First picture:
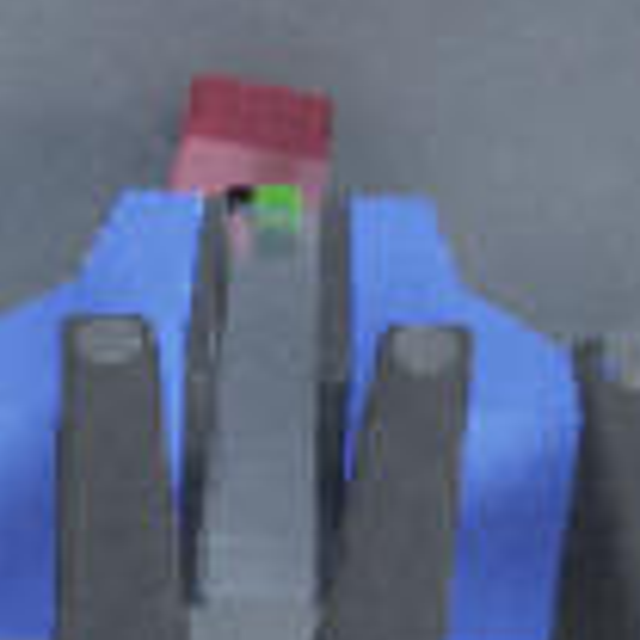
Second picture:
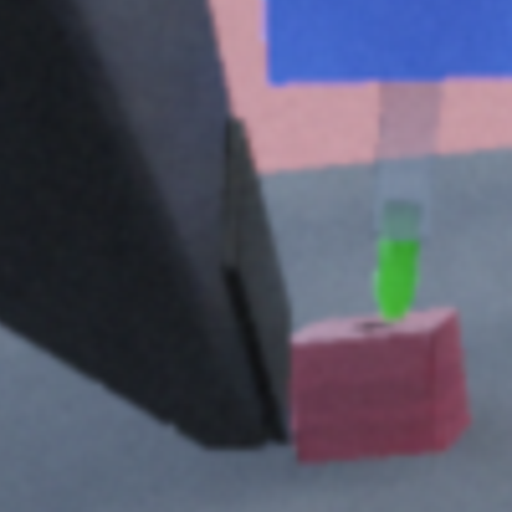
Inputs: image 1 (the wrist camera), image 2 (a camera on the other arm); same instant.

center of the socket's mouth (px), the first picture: (245, 201)
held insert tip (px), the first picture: (278, 191)
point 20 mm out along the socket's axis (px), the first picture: (230, 349)
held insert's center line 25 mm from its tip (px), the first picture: (270, 334)
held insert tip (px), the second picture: (393, 319)
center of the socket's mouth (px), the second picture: (372, 325)
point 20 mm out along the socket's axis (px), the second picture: (344, 101)
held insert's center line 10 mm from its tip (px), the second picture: (402, 205)
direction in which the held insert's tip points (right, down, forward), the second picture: [-0.09, 0.98, 0.17]
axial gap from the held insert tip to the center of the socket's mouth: 0.8 mm
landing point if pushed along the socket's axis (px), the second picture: (394, 327)
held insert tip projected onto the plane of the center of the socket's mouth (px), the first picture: (279, 186)
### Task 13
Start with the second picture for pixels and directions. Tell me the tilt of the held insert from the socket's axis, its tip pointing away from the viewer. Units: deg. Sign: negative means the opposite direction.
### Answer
1
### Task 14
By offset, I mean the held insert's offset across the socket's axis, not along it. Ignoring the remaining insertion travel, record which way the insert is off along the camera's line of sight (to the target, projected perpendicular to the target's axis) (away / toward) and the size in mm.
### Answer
Toward, 3.4 mm
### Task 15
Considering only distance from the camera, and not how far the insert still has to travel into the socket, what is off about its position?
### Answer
It is too close to the camera
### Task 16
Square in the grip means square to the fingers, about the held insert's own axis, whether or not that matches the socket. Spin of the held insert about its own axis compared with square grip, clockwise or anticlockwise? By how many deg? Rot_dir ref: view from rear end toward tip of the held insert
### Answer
Unclear from this view: probably between 6° clockwise and 25° anticlockwise. A closer look or another angle would help.
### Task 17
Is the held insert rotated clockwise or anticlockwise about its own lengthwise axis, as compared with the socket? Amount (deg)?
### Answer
Unclear from this view: somewhere between 10° clockwise and 21° anticlockwise. I'd look again from closer, or from another side.
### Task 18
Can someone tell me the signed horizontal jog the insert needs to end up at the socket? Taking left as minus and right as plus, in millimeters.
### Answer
-1.9 mm
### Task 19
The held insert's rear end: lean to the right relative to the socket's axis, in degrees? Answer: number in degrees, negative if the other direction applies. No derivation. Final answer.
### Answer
12
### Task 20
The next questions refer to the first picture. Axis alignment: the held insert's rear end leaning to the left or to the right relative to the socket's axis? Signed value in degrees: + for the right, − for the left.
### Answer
0
